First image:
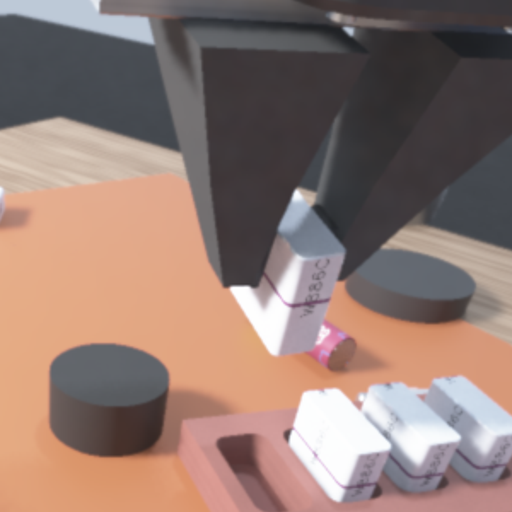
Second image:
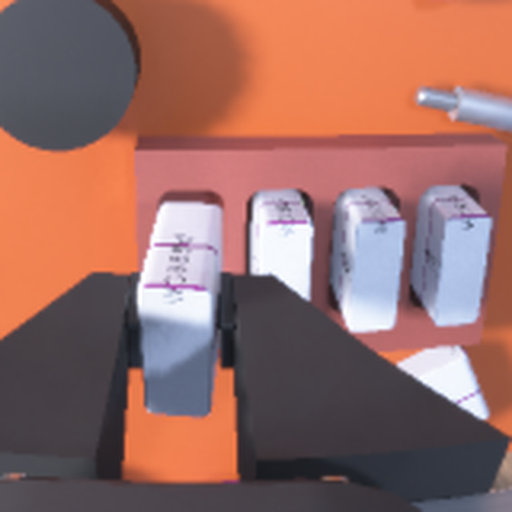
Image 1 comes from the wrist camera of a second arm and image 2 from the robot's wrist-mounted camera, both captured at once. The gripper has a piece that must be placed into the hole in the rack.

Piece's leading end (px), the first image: [271, 317]
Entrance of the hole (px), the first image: [261, 470]
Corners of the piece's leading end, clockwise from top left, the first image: [230, 287], [268, 281], [315, 350], [274, 357]
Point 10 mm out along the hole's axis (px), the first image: [269, 442]
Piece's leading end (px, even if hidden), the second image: [191, 268]
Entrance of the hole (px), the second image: [190, 255]
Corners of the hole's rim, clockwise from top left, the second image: [156, 190], [225, 190], [223, 316], [158, 315]
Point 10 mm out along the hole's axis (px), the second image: [190, 272]
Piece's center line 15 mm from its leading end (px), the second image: [183, 313]
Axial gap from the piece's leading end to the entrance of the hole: 39.5 mm
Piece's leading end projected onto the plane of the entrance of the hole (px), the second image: [191, 200]
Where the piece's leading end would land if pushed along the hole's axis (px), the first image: [241, 440]
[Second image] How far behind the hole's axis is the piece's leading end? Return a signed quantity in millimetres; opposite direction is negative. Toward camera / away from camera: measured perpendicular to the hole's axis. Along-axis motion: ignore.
-15.1
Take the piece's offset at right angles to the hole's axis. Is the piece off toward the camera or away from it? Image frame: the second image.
toward
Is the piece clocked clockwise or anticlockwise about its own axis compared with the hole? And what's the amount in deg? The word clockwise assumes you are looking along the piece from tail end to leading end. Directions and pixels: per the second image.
0°
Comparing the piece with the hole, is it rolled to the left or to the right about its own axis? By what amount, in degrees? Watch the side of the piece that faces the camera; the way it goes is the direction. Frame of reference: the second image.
0°
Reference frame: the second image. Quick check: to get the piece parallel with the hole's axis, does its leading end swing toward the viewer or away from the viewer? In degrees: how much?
Away, 10°
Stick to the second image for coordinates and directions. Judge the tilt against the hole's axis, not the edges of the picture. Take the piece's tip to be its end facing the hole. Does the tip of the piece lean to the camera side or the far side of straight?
It leans to the camera side, by 10°.
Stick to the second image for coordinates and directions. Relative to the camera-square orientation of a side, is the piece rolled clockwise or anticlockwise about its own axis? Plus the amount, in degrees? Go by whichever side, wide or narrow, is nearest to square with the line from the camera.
Anticlockwise, 8°
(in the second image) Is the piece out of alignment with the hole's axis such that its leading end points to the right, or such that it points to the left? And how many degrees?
Right, 6°
